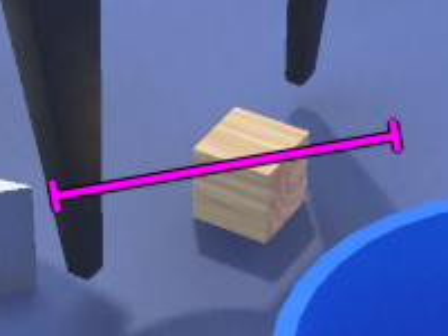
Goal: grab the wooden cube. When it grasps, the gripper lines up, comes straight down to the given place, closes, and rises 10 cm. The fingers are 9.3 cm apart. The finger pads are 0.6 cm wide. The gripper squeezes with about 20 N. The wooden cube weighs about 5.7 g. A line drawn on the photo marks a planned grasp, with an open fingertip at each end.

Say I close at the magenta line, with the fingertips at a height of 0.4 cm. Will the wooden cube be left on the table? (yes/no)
yes
